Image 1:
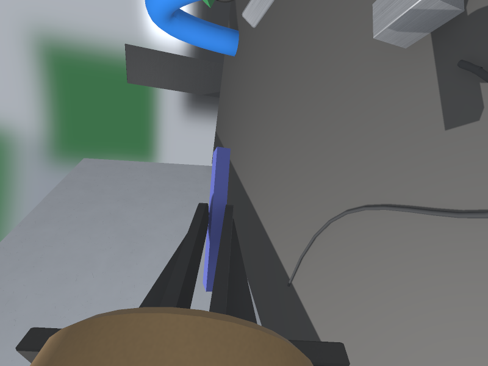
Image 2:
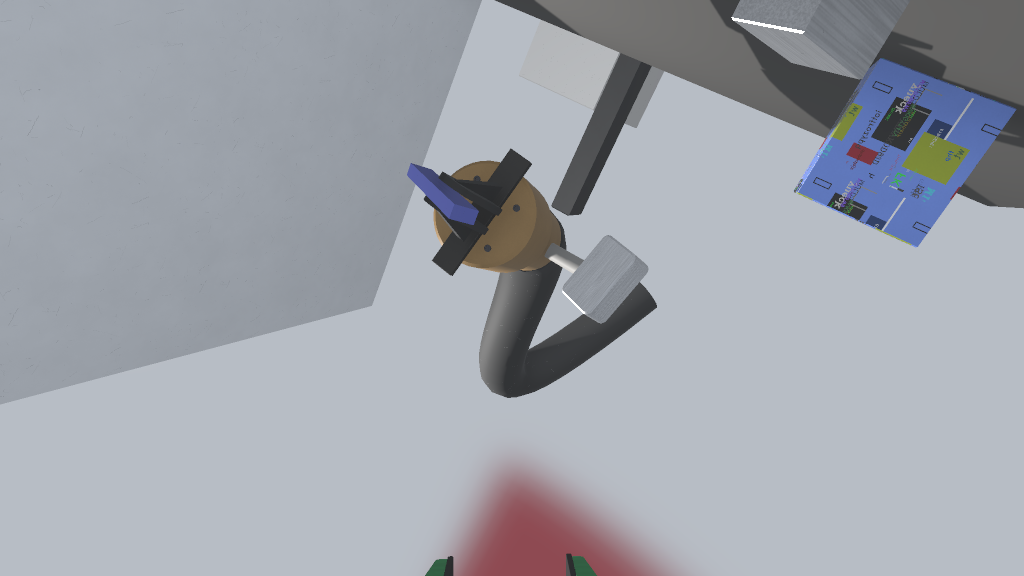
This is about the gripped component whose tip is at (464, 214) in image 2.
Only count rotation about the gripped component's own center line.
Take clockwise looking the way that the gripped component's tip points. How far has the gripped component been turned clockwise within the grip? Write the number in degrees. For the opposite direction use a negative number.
16
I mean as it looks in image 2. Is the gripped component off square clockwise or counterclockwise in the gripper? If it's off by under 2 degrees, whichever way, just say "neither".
Counterclockwise
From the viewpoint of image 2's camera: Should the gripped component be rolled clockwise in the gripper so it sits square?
Yes
